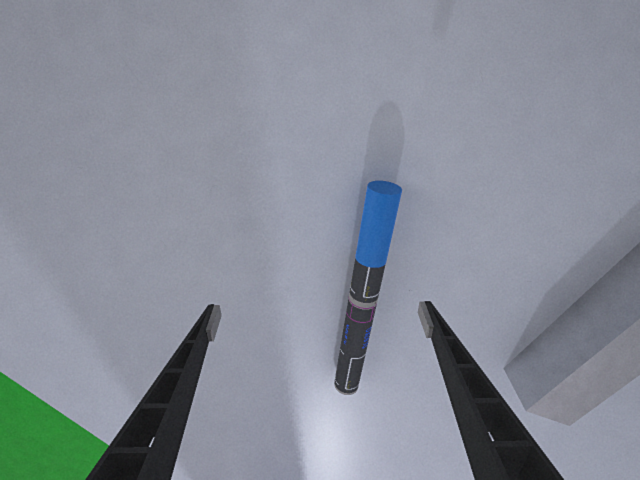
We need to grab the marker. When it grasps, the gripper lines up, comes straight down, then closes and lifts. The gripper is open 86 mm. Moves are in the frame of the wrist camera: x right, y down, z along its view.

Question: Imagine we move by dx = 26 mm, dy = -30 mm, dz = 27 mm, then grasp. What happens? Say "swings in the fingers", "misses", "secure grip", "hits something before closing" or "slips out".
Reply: secure grip

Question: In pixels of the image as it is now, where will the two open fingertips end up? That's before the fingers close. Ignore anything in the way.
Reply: (286, 240) and (456, 238)
